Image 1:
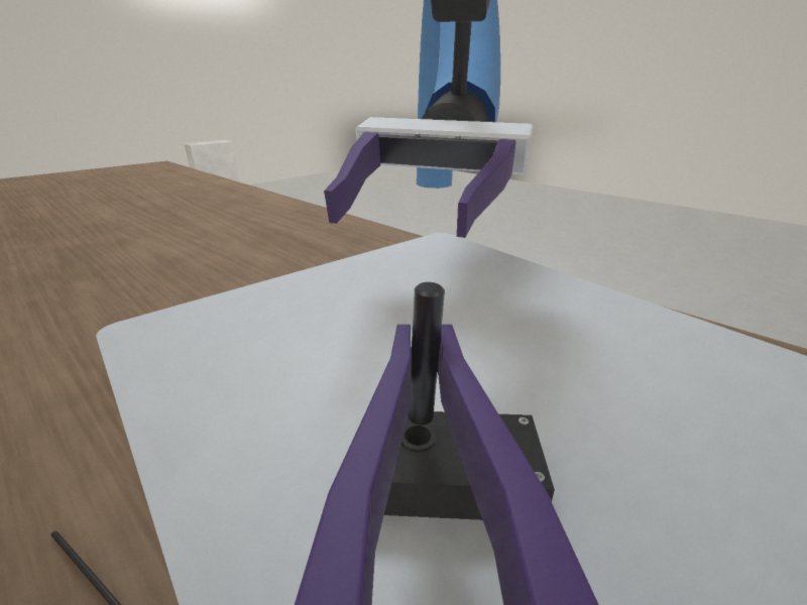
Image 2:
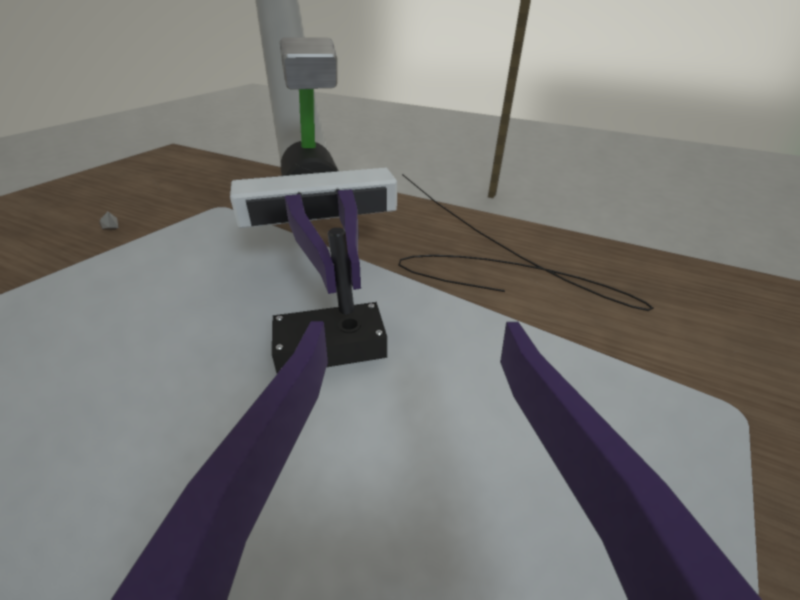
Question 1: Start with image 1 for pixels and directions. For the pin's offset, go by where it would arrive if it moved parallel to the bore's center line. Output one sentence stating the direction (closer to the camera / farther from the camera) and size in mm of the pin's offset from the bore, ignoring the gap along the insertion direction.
The pin is 1 mm closer to the camera.

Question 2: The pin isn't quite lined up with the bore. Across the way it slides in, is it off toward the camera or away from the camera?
toward

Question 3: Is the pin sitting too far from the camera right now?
No

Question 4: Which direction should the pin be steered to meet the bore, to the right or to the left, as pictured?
It should be steered to the left.

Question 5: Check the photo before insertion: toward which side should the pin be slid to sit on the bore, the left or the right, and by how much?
The left, 1 mm

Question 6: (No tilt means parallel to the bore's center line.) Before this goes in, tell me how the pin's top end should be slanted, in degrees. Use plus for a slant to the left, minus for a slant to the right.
+2°

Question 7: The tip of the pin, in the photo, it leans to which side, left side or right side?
left
